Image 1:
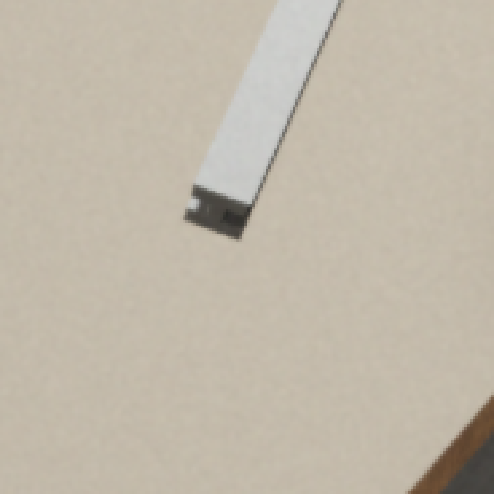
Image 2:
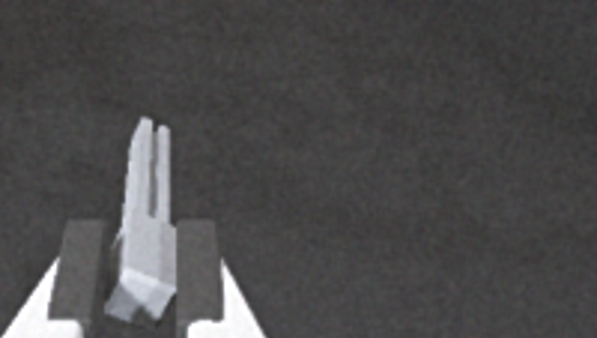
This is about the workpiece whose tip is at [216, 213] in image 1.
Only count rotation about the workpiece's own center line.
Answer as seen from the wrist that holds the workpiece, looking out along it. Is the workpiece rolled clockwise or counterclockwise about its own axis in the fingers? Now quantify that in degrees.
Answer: 25° clockwise
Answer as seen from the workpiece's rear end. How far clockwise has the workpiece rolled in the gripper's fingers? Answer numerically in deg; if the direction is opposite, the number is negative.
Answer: +25
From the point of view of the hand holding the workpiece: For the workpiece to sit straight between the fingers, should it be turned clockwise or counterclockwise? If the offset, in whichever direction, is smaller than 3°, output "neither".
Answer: counterclockwise
